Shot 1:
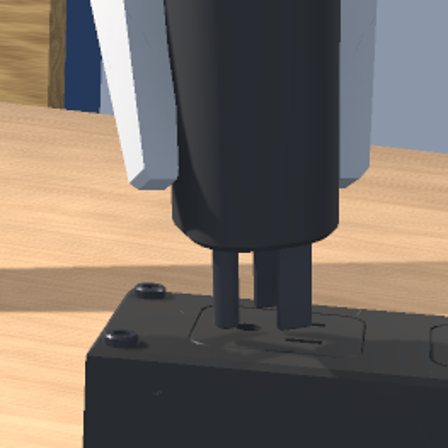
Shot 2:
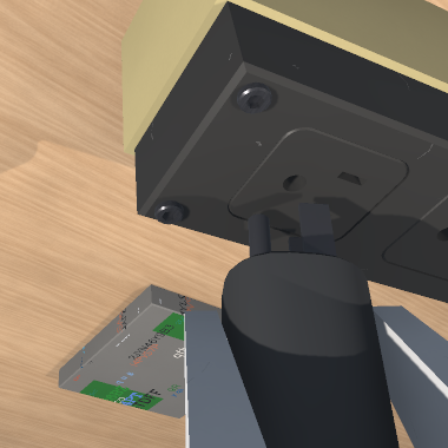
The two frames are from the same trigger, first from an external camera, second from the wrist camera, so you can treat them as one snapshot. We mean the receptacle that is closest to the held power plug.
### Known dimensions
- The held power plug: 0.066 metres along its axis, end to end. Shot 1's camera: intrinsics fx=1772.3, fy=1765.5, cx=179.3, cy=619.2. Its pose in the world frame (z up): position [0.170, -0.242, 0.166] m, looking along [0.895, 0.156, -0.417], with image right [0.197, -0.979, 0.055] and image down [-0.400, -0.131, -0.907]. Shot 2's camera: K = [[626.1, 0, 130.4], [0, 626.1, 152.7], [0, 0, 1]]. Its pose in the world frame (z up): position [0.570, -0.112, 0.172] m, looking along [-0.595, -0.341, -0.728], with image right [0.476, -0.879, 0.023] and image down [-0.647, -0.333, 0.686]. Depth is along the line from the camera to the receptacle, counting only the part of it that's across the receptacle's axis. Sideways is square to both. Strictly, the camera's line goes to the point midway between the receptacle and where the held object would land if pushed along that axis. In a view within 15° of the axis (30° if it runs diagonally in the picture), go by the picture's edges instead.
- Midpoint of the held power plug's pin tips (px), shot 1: (256, 320)
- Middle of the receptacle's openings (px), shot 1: (279, 330)
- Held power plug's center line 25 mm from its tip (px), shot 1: (254, 189)
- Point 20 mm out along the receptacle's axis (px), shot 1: (287, 226)
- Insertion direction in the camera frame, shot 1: [-0.06, 0.91, 0.42]
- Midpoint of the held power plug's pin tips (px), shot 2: (284, 220)
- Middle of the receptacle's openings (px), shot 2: (316, 190)
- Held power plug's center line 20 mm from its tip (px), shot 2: (291, 298)
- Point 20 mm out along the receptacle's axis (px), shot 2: (339, 262)
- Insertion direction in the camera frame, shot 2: [-0.02, -0.69, 0.73]
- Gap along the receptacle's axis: 3.6 mm
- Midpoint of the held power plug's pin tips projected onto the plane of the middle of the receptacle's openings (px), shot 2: (281, 208)
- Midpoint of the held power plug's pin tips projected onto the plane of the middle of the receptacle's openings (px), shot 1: (255, 339)
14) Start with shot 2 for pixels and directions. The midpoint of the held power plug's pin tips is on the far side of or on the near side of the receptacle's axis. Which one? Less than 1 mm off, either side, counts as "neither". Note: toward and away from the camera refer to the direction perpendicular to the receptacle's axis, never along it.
Far side
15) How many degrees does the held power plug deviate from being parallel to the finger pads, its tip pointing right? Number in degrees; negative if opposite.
7
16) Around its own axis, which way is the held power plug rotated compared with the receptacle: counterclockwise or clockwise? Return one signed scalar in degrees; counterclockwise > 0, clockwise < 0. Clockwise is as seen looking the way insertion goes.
25
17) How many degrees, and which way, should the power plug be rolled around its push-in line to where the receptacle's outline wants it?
25° clockwise.
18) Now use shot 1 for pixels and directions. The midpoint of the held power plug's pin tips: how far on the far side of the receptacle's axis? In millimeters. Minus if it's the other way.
-8.0
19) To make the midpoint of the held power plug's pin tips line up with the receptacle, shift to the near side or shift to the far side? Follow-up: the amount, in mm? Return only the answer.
8.0 mm to the far side
